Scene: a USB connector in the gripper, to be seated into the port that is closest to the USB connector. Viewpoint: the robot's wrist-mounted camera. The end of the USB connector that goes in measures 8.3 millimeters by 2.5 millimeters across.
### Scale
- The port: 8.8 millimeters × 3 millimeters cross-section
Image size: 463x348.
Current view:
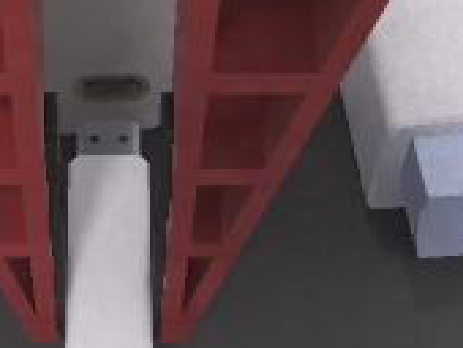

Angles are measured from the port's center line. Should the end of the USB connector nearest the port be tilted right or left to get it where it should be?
left

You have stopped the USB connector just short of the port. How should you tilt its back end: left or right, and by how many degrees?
Right, 2°
